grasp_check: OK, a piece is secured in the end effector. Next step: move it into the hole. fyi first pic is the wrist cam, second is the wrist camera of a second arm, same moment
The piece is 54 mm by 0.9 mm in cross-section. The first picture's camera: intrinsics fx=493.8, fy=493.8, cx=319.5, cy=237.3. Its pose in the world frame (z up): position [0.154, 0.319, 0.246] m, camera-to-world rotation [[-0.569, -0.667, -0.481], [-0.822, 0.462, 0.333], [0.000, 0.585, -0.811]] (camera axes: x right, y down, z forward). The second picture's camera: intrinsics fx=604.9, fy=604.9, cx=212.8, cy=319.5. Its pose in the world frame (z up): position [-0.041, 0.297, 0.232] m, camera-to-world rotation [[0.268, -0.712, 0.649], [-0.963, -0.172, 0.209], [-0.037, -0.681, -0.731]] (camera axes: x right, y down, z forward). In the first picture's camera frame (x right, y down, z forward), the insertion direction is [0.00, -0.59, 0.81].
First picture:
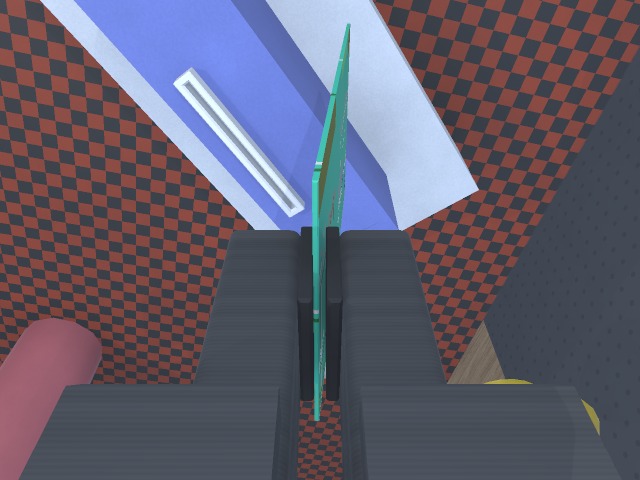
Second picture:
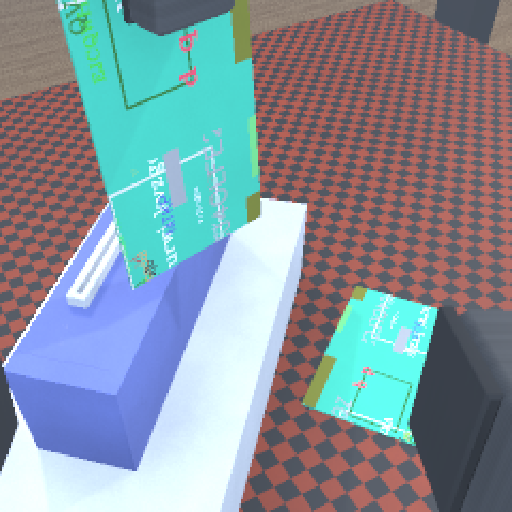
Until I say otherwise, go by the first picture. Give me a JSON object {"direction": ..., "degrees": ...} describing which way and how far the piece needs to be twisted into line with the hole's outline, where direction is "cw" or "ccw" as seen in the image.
{"direction": "ccw", "degrees": 35}
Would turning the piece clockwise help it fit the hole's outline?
No.
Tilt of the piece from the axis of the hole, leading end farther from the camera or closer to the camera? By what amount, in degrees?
closer, 1°
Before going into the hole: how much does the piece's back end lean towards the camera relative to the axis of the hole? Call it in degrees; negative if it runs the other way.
-1
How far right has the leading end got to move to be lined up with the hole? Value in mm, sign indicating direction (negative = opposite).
-30.8
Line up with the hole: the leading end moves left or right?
left
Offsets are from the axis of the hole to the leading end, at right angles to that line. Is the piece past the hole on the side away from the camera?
No
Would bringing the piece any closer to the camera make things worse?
Yes
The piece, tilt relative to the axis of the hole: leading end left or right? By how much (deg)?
right, 6°
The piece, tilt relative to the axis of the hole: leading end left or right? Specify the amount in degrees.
right, 6°
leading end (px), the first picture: (345, 117)
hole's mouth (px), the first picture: (244, 151)
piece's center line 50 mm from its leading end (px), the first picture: (333, 206)
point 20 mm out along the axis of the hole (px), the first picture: (235, 181)
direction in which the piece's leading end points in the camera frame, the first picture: [0.10, -0.59, 0.80]
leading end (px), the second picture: (200, 250)
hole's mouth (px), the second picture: (110, 239)
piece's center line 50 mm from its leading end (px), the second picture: (177, 102)
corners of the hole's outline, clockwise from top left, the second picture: (134, 194), (139, 195), (81, 291), (75, 290)
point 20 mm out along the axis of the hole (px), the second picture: (100, 192)
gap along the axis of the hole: 7.2 mm
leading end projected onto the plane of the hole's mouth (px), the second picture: (201, 266)
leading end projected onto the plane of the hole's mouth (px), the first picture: (344, 109)
